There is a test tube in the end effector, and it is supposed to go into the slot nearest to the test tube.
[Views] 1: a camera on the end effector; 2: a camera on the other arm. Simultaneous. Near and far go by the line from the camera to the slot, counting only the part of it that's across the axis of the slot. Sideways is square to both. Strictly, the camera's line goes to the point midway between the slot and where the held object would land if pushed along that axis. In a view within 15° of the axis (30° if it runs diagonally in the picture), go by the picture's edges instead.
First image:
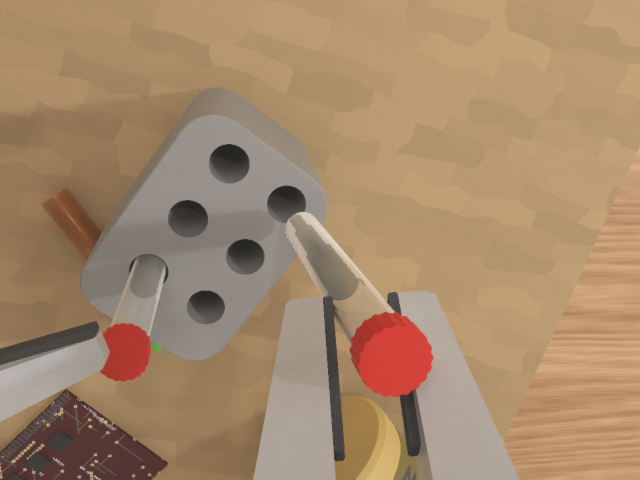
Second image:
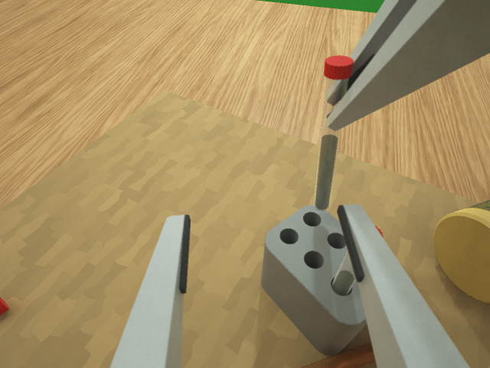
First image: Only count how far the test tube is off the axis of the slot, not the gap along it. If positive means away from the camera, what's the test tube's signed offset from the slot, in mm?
+5 mm
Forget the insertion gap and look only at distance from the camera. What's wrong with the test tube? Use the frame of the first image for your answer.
Too far from the camera.
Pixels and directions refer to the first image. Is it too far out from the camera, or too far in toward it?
Too far out from the camera, 5 mm.
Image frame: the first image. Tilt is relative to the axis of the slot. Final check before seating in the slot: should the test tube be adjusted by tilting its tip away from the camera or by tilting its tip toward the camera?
It should be adjusted by tilting its tip 4.9° toward the camera.
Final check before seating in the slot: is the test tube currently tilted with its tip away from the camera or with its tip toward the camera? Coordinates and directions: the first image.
It is tilted with its tip 4.9° away from the camera.
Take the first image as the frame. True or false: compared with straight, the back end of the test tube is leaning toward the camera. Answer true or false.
true
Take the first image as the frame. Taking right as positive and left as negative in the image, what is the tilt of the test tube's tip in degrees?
-5.6°
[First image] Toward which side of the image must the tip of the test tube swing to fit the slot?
Right
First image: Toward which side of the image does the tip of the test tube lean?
Left
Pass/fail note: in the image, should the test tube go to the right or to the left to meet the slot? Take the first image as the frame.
To the left
